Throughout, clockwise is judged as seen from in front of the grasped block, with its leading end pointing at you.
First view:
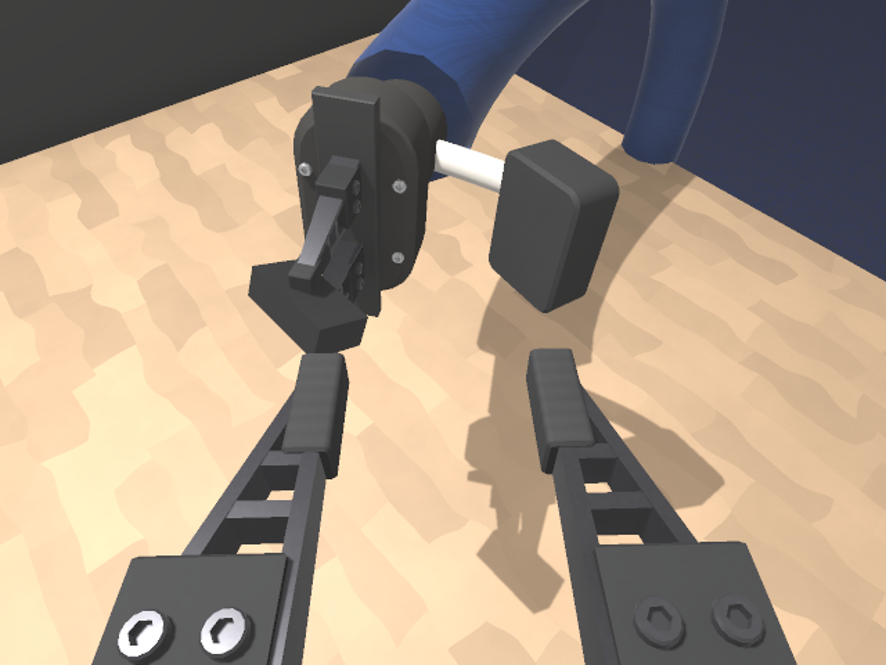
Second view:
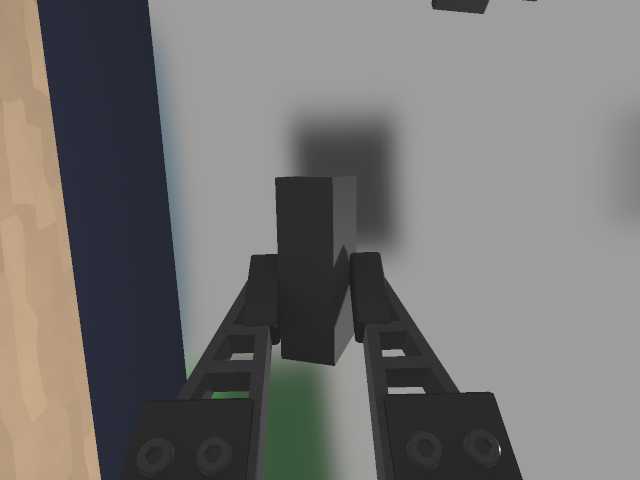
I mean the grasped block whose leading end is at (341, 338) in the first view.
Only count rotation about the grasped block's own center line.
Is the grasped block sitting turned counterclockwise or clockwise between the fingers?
Clockwise
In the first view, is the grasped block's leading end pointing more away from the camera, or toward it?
Toward
